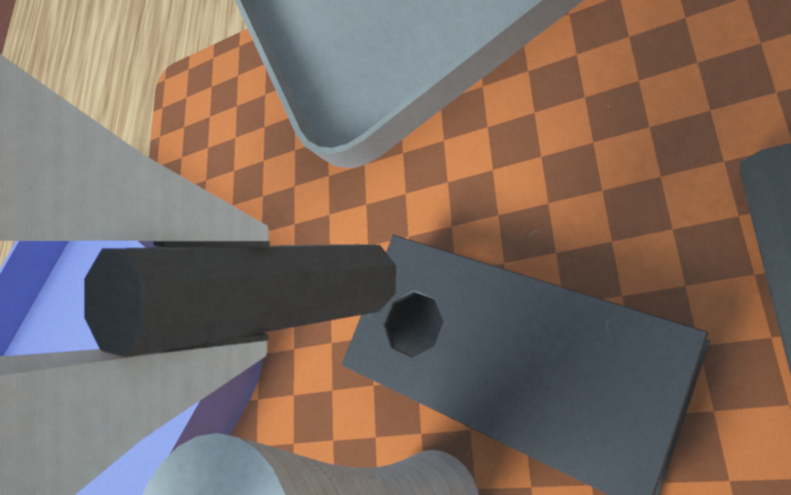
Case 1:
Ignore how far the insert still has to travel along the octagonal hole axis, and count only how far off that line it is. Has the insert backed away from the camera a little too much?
No
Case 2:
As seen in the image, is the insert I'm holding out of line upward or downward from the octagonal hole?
upward
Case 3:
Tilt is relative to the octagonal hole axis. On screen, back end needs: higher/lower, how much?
Higher, 17.3°
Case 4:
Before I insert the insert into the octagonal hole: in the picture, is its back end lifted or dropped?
Dropped
